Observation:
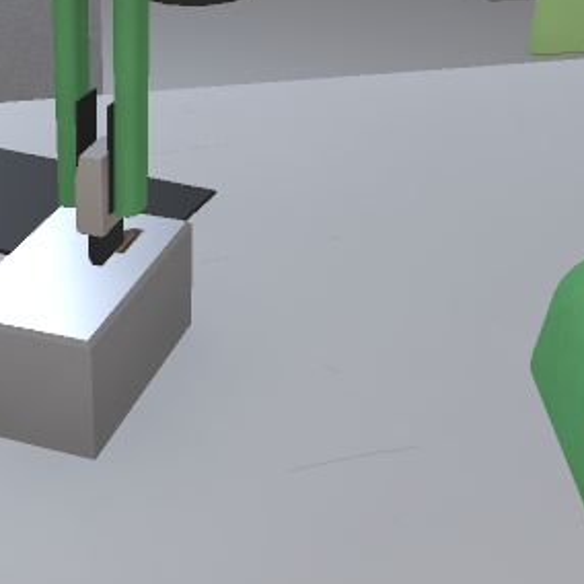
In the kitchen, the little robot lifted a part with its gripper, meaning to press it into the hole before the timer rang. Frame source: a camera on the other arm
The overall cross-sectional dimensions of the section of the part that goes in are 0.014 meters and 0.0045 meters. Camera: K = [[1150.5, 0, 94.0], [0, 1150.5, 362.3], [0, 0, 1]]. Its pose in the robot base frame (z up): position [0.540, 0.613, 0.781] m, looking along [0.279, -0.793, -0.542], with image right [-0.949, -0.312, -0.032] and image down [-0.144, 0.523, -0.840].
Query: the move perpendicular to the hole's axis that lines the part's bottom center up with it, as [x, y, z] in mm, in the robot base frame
[-1.7, -11.5, 0.0]
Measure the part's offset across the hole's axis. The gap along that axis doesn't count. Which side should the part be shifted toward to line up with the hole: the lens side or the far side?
the far side
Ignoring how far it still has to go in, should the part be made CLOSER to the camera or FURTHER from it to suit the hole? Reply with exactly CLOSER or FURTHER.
FURTHER
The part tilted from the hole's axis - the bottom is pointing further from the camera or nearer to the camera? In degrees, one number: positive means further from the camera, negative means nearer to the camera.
0
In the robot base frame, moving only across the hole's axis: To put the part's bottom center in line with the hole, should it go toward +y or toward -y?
-y
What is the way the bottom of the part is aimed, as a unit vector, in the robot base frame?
[0.00, 0.00, -1.00]
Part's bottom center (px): (105, 253)
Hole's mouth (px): (125, 240)
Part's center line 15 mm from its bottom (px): (103, 198)
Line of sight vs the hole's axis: 63°
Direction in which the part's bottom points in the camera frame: [0.03, 0.84, 0.54]
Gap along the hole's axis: 1.8 mm
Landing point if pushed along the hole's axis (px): (105, 259)
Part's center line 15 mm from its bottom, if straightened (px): (103, 198)
